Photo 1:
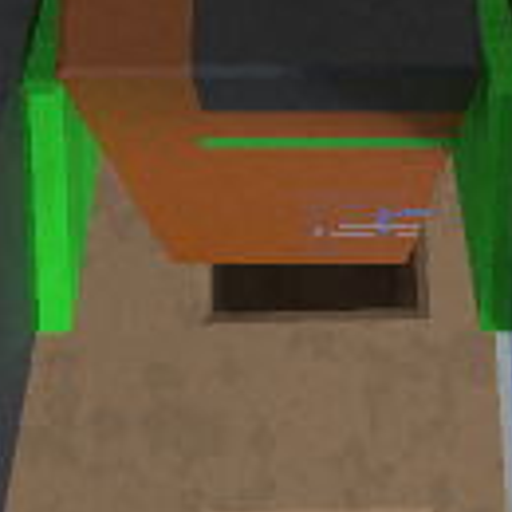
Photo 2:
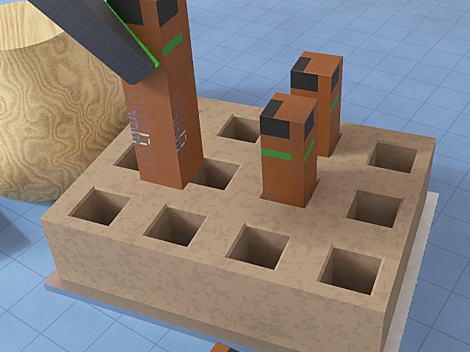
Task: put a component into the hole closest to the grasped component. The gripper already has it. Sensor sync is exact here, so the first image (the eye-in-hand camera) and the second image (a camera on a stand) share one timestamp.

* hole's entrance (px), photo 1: [311, 203]
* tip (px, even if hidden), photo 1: [289, 147]
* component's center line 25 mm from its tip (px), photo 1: [285, 98]
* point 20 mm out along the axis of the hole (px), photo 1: [314, 176]
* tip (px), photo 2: [172, 172]
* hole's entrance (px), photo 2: [176, 224]
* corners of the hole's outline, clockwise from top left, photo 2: [167, 205], [206, 214], [187, 245], [145, 234]
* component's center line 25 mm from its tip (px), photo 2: [166, 127]
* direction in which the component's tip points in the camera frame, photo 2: [0.06, 0.79, 0.61]
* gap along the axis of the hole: 3.14 cm
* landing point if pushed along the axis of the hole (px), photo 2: [180, 221]
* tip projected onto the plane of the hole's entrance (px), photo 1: [289, 194]

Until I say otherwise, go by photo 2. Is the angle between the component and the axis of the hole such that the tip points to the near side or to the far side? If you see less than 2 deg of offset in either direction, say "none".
none

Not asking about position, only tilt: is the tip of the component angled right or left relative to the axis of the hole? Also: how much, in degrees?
0 deg

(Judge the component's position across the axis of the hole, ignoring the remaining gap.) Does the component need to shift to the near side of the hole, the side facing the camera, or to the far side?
near

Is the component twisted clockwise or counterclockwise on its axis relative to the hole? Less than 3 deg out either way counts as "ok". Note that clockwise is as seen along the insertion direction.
ok

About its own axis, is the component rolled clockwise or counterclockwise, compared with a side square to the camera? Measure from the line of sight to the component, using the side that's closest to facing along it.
clockwise

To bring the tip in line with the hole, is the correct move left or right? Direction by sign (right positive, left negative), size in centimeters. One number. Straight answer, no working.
-0.23

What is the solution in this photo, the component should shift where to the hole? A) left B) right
A

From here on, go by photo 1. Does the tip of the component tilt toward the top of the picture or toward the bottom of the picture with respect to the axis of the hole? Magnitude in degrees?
0 deg

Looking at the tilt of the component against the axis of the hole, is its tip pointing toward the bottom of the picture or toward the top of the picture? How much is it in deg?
0 deg
